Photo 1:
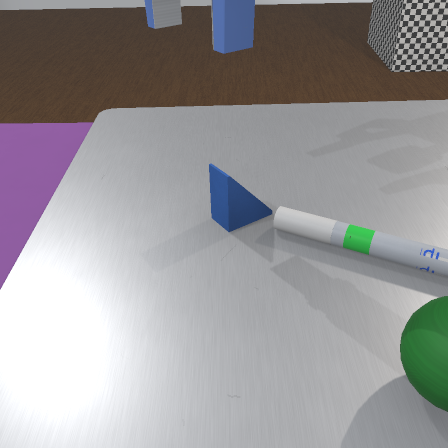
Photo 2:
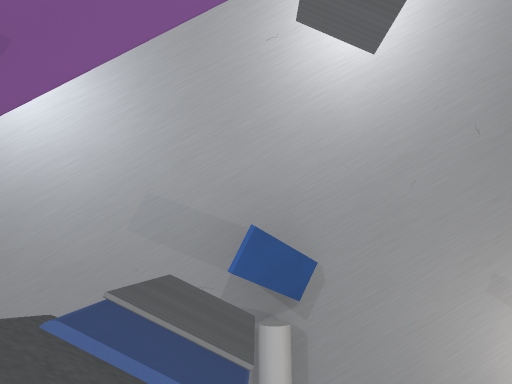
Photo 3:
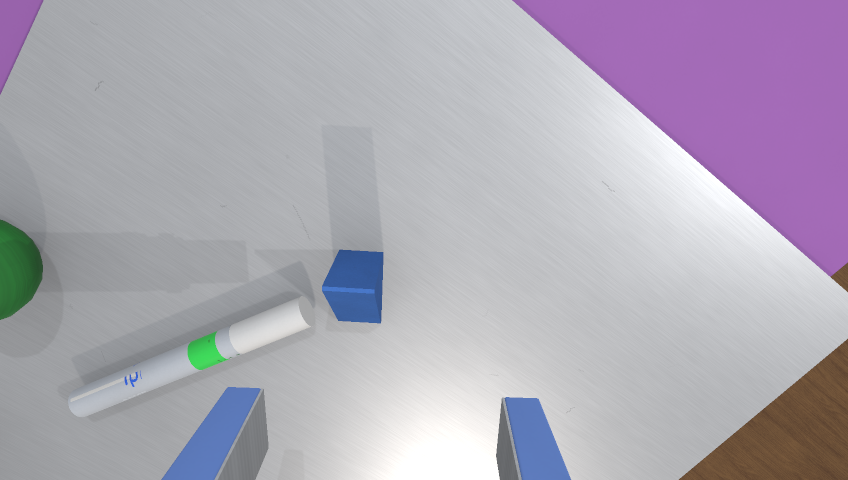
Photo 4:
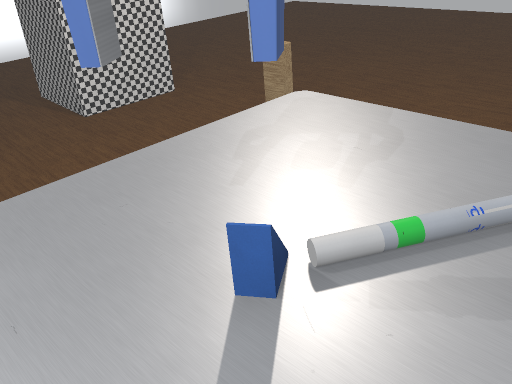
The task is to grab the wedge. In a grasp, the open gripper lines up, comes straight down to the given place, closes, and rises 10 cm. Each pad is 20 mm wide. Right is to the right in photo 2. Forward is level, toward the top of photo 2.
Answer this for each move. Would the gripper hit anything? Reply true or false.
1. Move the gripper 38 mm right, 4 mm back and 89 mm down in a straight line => false
